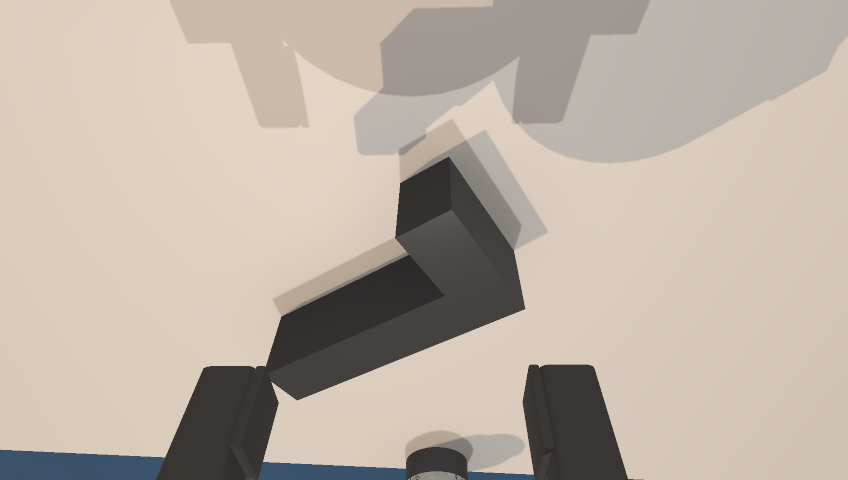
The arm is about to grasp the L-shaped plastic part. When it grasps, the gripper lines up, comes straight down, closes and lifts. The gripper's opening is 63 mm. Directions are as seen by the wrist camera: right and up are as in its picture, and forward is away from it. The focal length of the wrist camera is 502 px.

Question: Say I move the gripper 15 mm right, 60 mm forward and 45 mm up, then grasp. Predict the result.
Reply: It's held firmly, and lifts cleanly.

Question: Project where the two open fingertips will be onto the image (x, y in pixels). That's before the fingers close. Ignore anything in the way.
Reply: (362, 217) and (533, 215)

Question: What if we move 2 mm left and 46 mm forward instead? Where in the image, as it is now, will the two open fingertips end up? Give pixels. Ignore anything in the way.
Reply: (306, 345) and (490, 344)

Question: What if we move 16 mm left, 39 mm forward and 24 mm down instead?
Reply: (259, 424) and (450, 423)
